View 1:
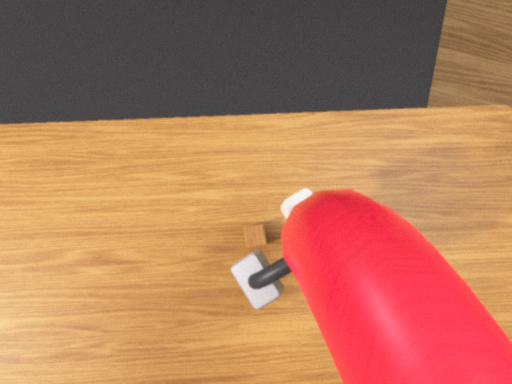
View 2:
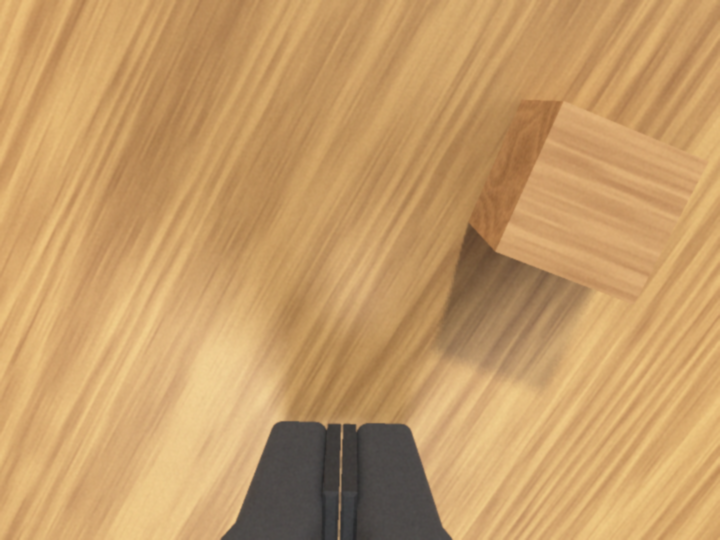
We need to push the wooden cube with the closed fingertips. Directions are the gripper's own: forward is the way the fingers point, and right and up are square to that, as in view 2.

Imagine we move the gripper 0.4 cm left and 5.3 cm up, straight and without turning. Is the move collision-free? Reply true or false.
true
